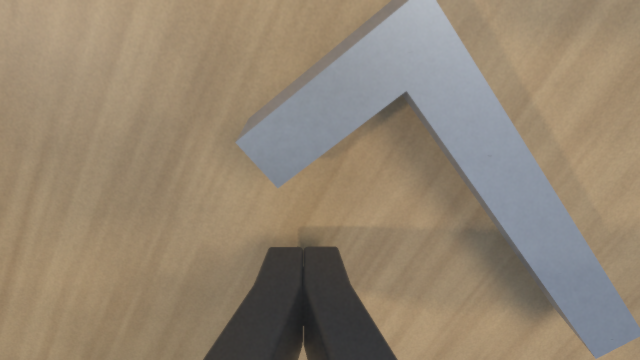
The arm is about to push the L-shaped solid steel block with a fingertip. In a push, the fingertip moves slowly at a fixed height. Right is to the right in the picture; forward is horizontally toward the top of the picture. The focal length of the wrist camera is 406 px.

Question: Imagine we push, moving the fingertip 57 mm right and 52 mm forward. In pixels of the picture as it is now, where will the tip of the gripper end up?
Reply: (541, 92)

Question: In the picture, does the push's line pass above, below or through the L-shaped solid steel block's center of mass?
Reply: Above it

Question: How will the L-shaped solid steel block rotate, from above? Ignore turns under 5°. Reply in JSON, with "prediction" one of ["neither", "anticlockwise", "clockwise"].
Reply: {"prediction": "clockwise"}
